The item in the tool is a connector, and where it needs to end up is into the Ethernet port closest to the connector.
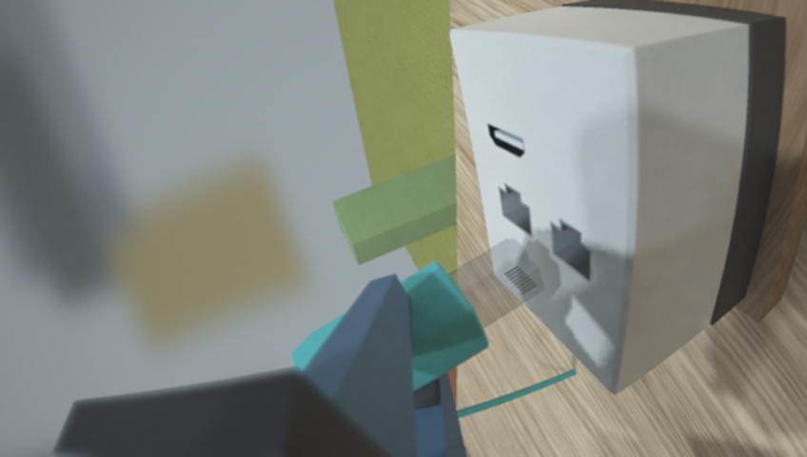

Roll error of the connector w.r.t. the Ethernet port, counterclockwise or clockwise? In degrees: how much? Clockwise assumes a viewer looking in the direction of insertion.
Clockwise, 3°
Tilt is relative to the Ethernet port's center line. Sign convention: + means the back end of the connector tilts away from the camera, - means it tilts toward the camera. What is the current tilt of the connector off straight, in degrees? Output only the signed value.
+8
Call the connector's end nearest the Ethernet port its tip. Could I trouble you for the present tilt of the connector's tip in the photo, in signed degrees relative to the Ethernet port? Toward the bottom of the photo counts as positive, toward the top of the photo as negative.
-6°
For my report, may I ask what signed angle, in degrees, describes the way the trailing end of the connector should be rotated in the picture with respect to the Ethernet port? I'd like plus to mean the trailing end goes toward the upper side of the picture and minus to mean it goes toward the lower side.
+6°
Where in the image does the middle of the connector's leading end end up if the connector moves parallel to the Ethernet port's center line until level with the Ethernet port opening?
(557, 247)
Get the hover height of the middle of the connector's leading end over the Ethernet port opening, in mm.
8.0 mm
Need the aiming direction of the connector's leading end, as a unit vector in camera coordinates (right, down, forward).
[0.86, -0.50, 0.08]
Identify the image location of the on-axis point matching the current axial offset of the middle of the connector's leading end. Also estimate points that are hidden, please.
(538, 268)
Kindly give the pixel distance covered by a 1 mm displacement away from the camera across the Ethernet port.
2.4
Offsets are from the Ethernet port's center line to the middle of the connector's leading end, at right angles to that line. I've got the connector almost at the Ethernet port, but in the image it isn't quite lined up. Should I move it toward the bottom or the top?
bottom
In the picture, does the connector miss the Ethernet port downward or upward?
It misses upward in the picture.
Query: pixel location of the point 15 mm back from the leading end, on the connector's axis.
(463, 302)
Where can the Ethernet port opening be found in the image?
(571, 252)
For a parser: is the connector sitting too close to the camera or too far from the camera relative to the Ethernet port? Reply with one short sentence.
It is too far from the camera.
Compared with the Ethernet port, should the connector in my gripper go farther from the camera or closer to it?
It should go closer to the camera.
